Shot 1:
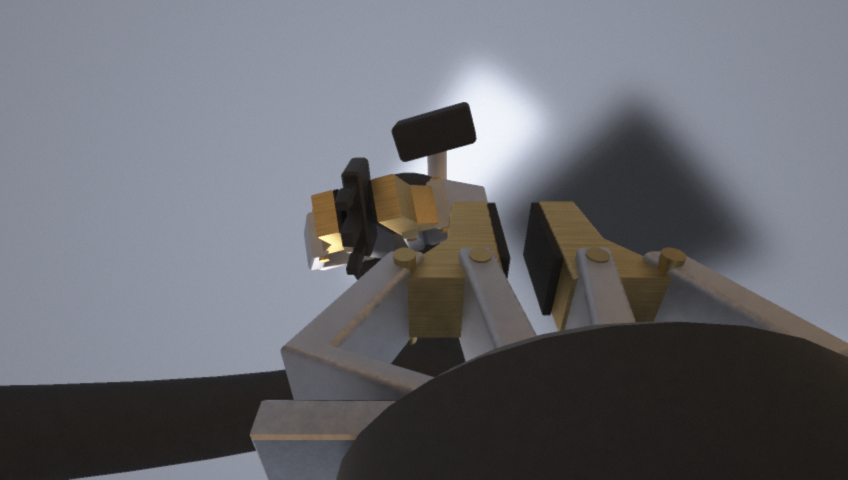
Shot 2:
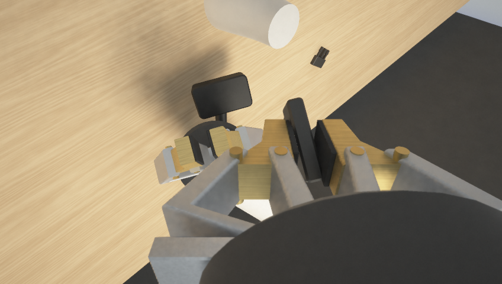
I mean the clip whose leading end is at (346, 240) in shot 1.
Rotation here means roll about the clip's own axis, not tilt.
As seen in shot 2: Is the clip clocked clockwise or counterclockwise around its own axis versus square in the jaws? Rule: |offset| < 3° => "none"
Counterclockwise

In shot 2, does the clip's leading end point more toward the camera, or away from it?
Away

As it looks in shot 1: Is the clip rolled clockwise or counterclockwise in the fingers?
Clockwise
